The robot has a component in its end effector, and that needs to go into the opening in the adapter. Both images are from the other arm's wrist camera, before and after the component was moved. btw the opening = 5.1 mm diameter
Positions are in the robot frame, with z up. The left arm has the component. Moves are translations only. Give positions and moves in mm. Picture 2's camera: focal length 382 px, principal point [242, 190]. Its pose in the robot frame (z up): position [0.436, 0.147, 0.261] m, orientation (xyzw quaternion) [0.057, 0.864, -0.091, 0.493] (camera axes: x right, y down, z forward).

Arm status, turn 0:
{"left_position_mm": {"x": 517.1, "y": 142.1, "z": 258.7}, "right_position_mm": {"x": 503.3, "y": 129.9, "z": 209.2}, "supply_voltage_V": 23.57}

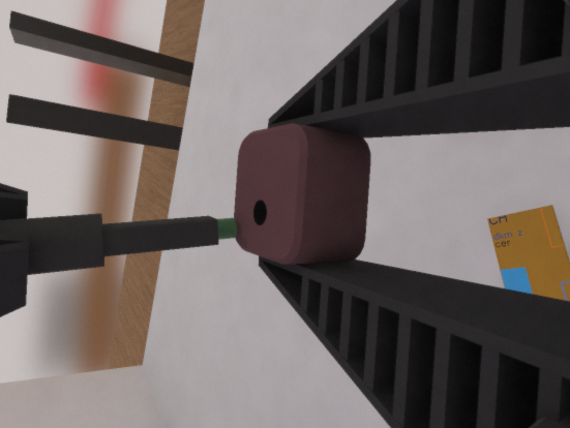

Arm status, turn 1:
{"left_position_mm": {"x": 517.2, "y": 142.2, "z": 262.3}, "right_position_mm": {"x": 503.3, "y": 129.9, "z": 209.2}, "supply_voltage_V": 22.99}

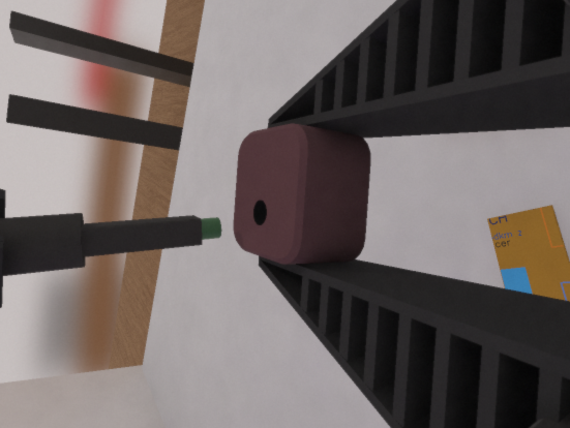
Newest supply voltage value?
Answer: 22.99 V
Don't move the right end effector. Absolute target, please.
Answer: {"x": 503.3, "y": 129.9, "z": 209.2}
